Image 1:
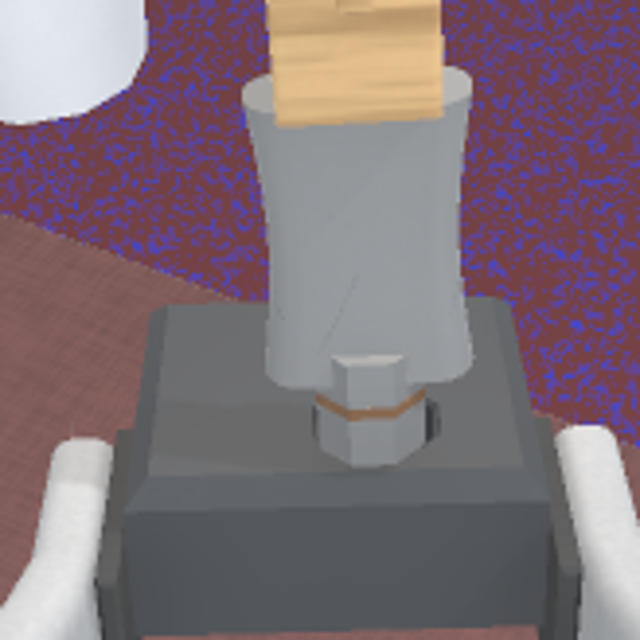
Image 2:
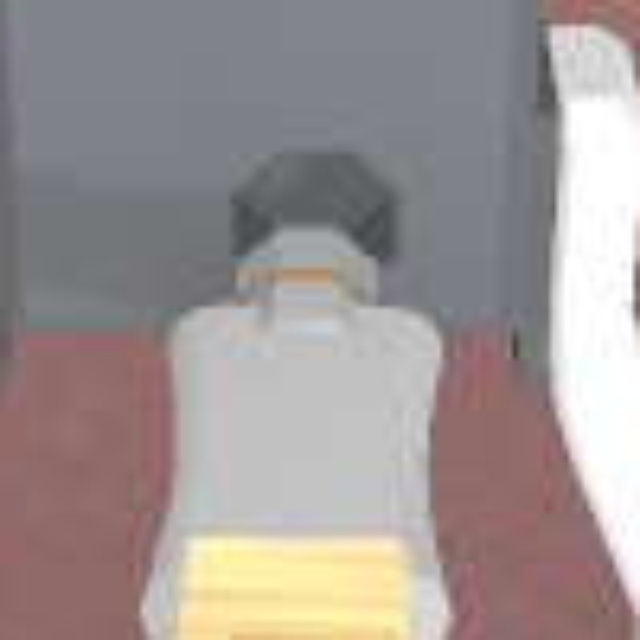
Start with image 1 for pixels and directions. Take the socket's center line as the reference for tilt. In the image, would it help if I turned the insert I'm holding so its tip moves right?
No
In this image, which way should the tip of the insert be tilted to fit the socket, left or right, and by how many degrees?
Left, 1.5 degrees
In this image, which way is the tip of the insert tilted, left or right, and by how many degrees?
Right, 1.5 degrees
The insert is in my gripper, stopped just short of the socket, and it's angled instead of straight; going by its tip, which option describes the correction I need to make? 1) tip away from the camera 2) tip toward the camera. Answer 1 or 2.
2
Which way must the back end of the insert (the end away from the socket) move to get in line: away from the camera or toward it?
Away from the camera
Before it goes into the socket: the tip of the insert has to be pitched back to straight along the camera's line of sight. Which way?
Toward the lens
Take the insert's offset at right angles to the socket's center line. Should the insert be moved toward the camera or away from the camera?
away from the camera
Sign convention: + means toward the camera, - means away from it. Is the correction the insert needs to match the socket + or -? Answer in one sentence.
The correction is -.
